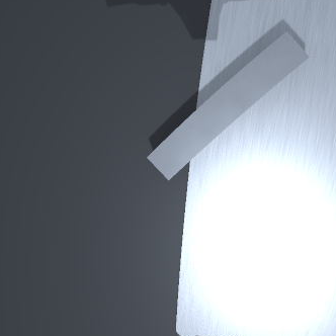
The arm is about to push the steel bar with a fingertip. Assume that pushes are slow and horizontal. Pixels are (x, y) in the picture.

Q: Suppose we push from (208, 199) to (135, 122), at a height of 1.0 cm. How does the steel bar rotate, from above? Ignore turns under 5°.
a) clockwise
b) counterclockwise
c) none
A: a
